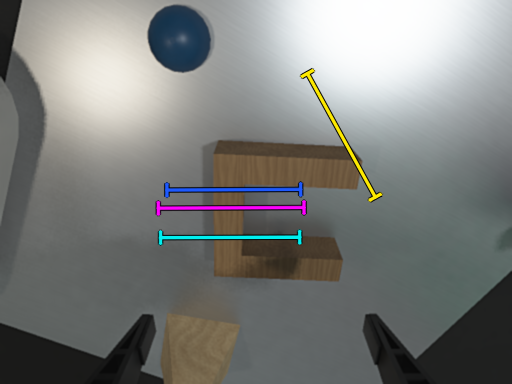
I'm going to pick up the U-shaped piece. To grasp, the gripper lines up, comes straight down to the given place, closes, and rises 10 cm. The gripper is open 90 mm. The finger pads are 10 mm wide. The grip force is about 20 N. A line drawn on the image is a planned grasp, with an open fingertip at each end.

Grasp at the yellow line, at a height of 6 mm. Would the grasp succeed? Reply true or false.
false
